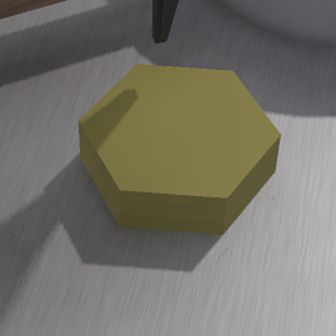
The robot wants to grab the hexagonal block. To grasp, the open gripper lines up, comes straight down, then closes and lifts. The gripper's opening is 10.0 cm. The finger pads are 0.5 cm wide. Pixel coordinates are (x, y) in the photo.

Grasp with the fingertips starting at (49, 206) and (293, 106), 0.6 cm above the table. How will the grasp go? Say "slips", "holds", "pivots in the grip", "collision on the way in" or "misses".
holds
